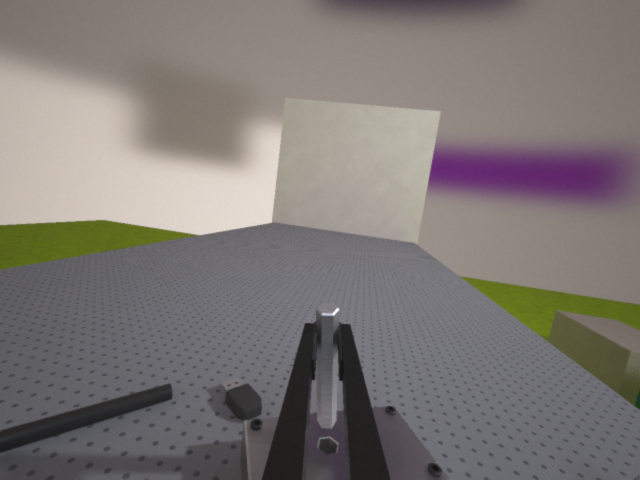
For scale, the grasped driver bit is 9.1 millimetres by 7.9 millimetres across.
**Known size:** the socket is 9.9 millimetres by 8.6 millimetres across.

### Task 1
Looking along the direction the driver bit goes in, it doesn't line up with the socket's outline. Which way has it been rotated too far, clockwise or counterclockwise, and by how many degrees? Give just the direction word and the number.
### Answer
clockwise 18
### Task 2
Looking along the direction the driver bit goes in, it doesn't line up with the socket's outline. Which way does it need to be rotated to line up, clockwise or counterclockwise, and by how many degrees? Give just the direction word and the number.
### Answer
counterclockwise 18
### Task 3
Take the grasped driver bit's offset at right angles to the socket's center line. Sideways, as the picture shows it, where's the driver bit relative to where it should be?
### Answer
Too far left
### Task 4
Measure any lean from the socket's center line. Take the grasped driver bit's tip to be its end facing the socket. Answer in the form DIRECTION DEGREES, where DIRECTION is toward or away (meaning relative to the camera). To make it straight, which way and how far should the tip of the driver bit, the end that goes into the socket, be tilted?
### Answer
toward 15
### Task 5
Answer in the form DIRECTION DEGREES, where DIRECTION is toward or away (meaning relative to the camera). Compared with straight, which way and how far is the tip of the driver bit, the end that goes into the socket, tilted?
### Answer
away 15
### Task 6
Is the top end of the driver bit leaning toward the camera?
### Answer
Yes
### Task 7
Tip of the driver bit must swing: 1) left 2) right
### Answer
1
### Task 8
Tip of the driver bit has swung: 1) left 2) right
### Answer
2
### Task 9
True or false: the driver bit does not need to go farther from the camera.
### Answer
True
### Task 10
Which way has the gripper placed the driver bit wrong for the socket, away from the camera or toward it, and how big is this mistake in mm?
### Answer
Away from the camera, 1.0 mm.
